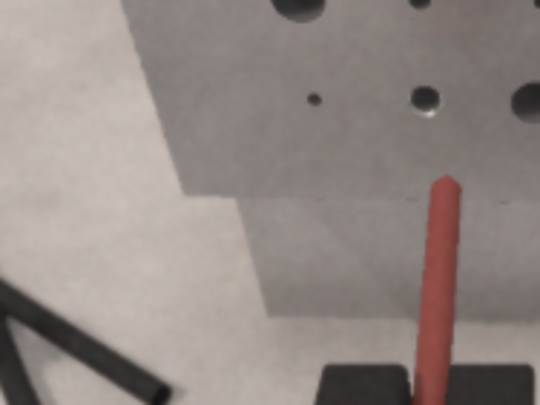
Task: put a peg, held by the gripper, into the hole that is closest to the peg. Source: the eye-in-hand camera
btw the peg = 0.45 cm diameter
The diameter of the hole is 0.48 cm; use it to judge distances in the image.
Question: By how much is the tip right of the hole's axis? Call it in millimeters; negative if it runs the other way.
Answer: 4.2
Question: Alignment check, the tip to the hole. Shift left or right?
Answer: left
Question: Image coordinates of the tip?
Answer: (447, 176)
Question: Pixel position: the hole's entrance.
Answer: (425, 101)
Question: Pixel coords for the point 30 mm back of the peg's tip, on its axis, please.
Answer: (434, 343)
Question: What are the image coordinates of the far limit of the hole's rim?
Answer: (424, 113)
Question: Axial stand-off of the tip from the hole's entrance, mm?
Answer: 18.7 mm
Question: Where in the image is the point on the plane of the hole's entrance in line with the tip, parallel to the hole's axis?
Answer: (452, 99)
